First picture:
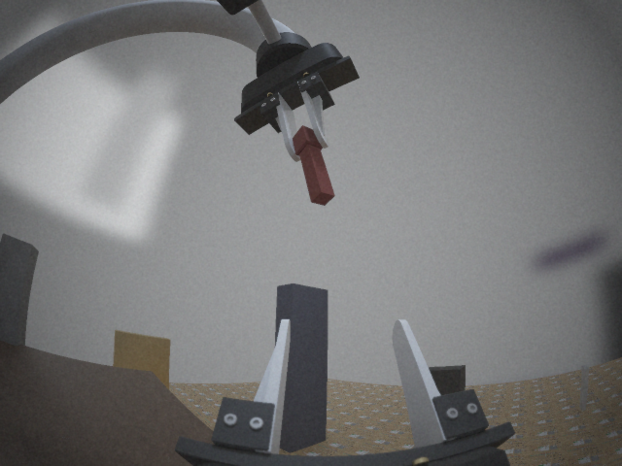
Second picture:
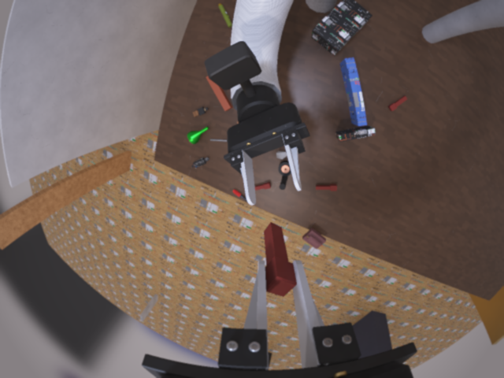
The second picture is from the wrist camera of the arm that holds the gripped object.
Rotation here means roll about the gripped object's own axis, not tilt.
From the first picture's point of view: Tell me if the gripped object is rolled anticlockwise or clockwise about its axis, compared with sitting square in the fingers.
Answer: anticlockwise
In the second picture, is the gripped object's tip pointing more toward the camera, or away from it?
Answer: away
